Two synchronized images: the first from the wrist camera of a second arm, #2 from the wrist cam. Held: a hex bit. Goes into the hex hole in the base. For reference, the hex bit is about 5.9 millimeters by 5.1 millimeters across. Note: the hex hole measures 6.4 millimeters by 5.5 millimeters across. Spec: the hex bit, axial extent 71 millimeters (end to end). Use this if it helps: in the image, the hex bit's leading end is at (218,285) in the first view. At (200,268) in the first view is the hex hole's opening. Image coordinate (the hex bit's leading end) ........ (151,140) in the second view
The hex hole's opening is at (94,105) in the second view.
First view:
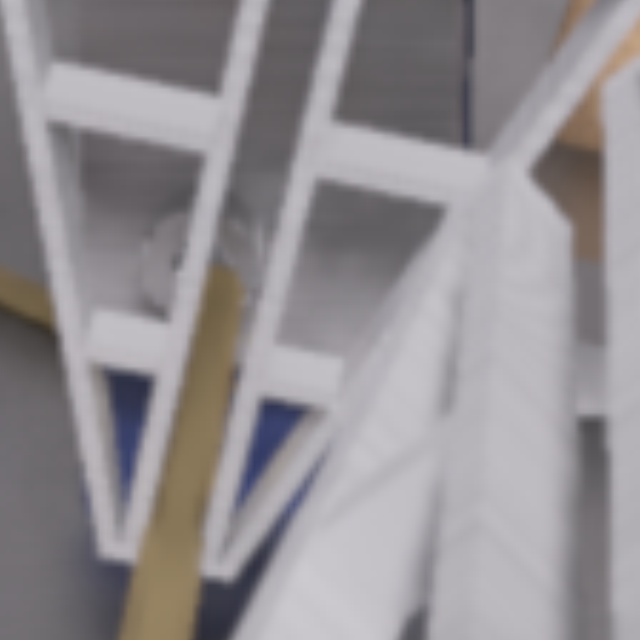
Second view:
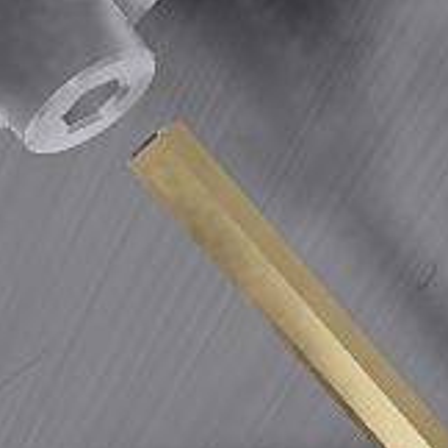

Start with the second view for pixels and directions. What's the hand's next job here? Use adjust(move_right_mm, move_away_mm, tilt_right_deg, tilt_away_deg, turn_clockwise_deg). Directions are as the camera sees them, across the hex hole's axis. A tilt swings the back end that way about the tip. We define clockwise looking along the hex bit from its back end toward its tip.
adjust(-1.9, 1.2, -3, -11, -12)
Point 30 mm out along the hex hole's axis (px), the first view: (179,380)
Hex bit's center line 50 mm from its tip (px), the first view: (163,592)
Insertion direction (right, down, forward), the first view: [-0.10, -0.29, 0.95]
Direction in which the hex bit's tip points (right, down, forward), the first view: [-0.05, -0.47, 0.88]
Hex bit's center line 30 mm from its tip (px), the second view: (388,413)
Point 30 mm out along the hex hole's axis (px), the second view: (319,394)
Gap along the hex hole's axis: 5.4 mm
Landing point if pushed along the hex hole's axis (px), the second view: (110,87)
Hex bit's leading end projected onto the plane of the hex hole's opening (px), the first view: (221,266)
